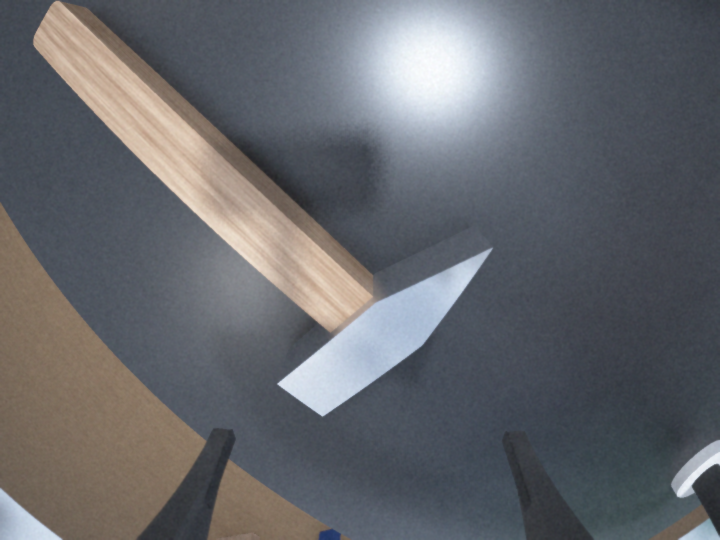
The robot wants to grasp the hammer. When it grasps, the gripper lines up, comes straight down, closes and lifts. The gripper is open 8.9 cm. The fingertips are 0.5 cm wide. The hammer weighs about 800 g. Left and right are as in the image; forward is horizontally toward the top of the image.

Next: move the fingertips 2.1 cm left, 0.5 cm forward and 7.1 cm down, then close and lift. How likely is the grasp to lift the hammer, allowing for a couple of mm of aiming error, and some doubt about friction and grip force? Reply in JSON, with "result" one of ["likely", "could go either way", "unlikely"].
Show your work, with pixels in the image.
Open fingertips: (235, 314) and (419, 317)
Their height above the table: 2.1 cm
Way in: a finger hits the hammer at (422, 323).
Answer: {"result": "unlikely"}

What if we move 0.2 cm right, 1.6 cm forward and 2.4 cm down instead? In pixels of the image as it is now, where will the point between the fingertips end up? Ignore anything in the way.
(374, 358)

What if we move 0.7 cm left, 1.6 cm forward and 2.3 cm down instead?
(349, 359)

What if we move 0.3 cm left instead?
(359, 442)

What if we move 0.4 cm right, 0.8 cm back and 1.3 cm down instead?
(379, 428)
